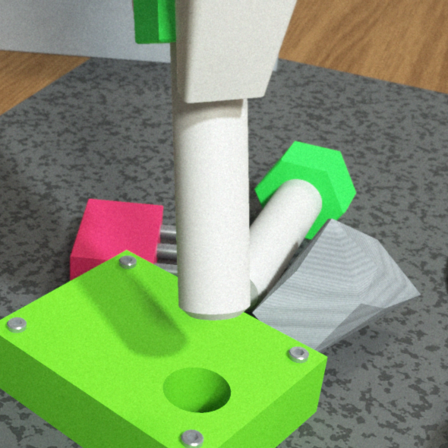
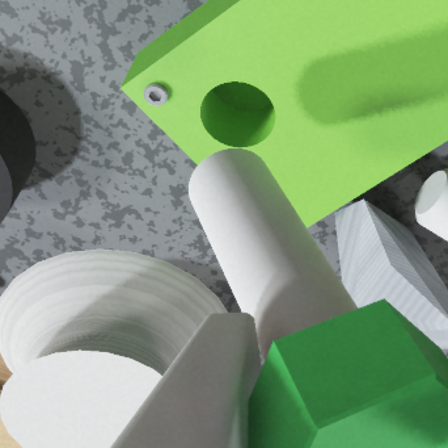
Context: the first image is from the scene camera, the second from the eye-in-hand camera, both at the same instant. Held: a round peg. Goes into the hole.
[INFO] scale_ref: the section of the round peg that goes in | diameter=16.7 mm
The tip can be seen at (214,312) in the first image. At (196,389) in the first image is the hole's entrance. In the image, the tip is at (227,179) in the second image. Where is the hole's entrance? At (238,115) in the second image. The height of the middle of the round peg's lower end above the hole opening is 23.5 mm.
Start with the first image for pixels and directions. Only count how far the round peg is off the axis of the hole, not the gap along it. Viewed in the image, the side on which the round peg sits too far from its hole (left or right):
Right
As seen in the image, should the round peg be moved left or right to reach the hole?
Left
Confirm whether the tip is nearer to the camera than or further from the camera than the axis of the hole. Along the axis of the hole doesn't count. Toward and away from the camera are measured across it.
further
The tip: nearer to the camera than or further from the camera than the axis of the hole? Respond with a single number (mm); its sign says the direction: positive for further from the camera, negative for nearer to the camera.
+1
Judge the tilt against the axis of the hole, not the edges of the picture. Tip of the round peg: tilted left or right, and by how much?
Right by 7°
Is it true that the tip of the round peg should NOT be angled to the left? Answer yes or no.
no
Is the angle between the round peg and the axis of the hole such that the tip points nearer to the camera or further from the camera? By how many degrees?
nearer, 20°
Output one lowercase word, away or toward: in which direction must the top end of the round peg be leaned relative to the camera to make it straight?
toward
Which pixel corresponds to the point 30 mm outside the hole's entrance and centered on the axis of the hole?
(207,290)
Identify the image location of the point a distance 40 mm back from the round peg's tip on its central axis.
(210,140)
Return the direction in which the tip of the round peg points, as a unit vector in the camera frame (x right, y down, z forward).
[0.04, 0.97, 0.22]
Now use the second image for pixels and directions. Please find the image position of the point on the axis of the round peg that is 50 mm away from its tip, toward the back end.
(312,334)
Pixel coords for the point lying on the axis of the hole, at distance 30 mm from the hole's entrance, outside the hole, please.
(222,187)
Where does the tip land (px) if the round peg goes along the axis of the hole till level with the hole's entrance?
(238,124)
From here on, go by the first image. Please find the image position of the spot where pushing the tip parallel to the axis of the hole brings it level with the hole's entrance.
(205,388)
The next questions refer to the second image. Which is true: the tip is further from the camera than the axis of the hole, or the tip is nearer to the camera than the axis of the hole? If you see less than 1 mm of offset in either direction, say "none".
further
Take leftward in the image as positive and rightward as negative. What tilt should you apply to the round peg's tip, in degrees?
-21°
